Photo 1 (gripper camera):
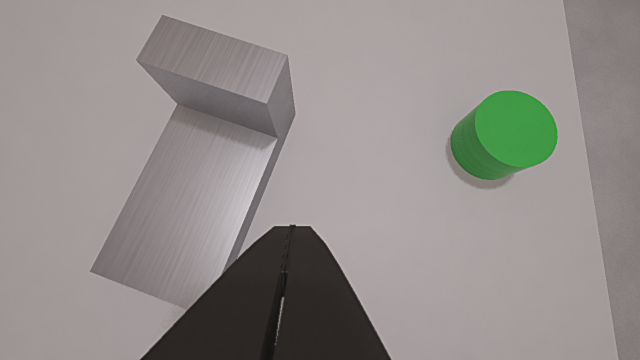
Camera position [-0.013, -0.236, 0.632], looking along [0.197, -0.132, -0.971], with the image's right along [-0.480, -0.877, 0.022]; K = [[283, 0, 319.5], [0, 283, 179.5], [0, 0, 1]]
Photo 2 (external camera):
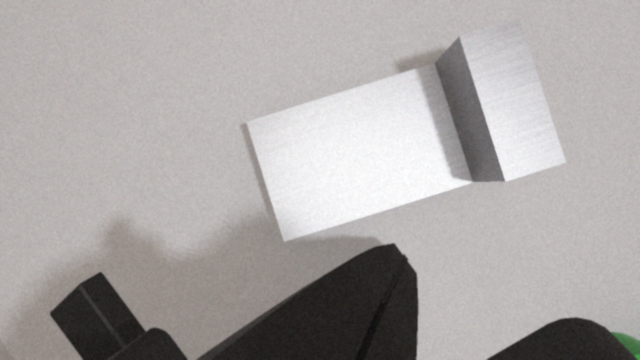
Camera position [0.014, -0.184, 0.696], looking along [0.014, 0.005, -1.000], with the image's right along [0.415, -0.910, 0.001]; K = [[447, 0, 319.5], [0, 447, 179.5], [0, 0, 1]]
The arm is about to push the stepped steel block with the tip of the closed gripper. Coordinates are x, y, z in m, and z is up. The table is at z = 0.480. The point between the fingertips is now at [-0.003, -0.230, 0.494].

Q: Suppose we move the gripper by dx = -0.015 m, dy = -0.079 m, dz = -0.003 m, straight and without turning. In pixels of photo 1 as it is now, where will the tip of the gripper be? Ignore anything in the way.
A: [443, 186]

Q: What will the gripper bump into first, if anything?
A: Nothing
